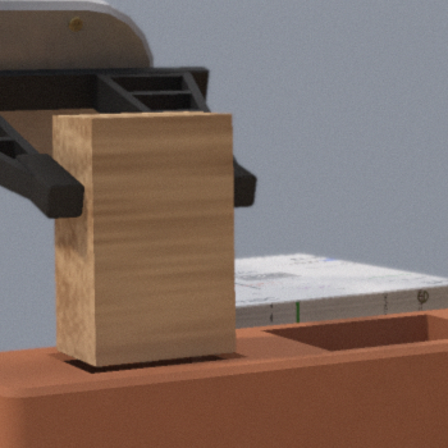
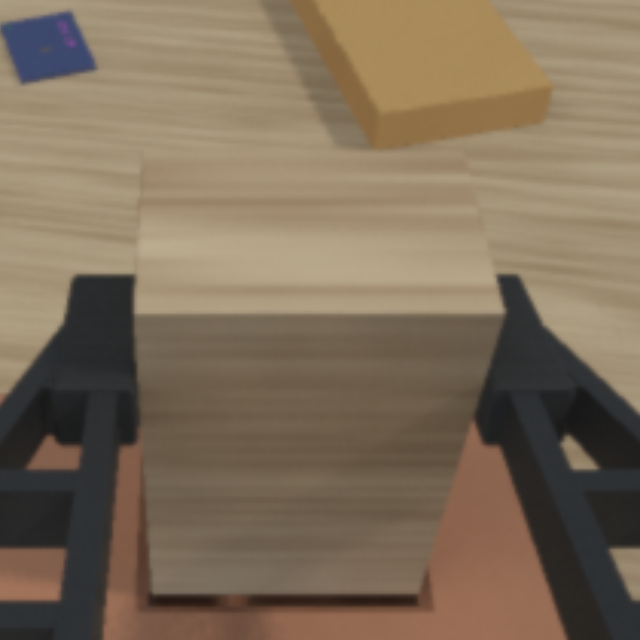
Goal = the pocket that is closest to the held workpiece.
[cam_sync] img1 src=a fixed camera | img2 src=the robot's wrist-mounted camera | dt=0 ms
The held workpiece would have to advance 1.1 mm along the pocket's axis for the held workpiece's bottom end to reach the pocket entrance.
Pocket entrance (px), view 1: (146, 355)
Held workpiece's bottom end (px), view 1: (145, 351)
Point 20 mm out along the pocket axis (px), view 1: (144, 284)
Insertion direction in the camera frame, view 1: [0.02, 1.00, 0.03]
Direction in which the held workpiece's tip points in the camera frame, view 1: [0.02, 1.00, 0.03]
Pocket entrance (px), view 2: (279, 519)
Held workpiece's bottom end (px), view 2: (280, 516)
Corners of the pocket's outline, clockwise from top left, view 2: (152, 446), (397, 446), (420, 600), (147, 600)
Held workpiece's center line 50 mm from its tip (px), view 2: (301, 314)
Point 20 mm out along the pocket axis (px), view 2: (286, 449)
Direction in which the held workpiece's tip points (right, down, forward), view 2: [0.00, 0.67, 0.75]
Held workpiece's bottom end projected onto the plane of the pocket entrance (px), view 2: (280, 519)
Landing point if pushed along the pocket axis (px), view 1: (145, 355)
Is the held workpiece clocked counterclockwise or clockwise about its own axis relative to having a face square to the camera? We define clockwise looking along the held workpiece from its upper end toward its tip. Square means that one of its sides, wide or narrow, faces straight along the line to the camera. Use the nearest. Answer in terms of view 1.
Counterclockwise
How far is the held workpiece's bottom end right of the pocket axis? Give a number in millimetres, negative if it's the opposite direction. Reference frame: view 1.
-0.1
